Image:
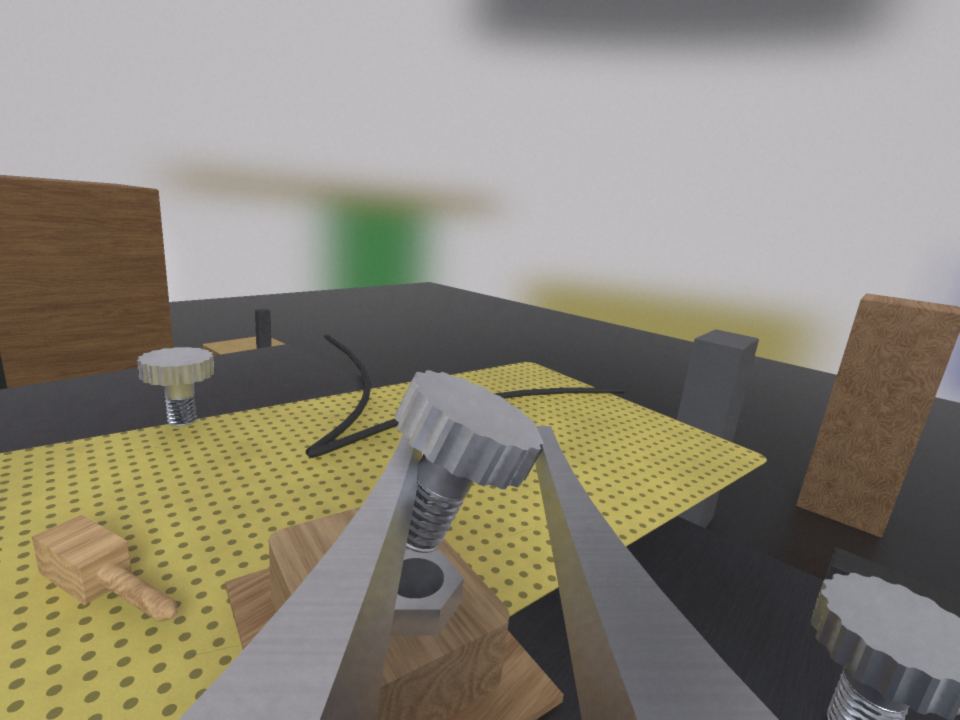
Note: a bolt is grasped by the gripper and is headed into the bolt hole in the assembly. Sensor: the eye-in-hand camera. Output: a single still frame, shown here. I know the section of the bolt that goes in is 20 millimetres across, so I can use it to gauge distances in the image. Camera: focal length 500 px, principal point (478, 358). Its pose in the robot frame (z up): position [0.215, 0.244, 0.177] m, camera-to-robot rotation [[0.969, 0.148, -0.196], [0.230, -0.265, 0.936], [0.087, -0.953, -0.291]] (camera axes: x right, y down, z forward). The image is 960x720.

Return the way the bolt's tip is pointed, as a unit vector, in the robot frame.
[-0.34, -0.13, -0.93]
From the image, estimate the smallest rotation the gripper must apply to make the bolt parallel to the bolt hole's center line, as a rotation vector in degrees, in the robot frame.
[8, -20, 0]
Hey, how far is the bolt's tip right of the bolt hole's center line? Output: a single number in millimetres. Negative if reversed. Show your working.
Tip at (414, 534), bolt hole at (415, 577)
Gap along the axis ≈ 21.2 mm
Pushed straight in, it lands at (411, 584)
Its miss has a component of 4.3 px left
Scale that way ≈ 2.77 px/mm
Offset = 4.3 / 2.77 = 1.6 mm
So: -1.6
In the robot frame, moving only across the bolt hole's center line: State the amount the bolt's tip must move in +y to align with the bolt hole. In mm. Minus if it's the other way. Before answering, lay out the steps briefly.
Move right ≈ 1.6 mm, along [0.95, 0.31, 0.00]
Move away from the camera ≈ 3.4 mm, along [-0.31, 0.95, 0.00]
y: 1.6 × 0.31 + 3.4 × 0.95 = 3.7 mm
So: 3.7
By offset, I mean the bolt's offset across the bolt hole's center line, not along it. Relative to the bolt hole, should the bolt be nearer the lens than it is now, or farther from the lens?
Farther
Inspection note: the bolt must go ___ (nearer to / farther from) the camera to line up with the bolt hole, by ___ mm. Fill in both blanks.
Farther from, 3.4 mm
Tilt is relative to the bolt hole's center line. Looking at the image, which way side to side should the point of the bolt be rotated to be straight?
Right
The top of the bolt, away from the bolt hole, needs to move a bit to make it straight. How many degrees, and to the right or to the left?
22° to the left
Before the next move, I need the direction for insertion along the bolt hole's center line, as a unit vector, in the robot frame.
[0.00, 0.00, -1.00]
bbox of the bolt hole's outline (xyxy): [386, 558, 444, 598]
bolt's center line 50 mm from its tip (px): (477, 412)
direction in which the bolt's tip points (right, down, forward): [-0.44, 0.87, 0.21]
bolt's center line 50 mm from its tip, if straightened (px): (421, 400)
